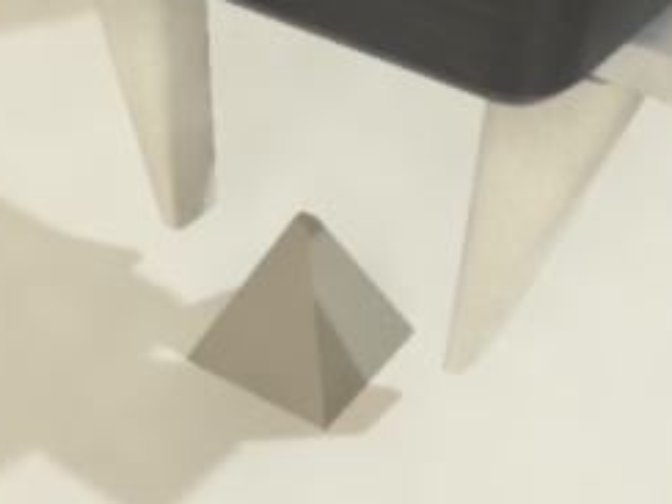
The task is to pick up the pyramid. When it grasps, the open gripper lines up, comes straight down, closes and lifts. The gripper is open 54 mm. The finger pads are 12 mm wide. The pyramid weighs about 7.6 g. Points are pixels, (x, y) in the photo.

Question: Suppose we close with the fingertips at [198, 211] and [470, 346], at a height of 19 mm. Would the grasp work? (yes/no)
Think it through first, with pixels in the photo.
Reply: Way in: clear.
The fingers overlap it by 9 mm from their tips.
Width at the pads: 11 mm
Once gripped, the pads press on it about 25° from head-on.
Weight: about 7.6 g
Center of mass: [302, 312], 0 mm horizontally from the middle of where it's gripped
The pads can hold that.
Answer: yes
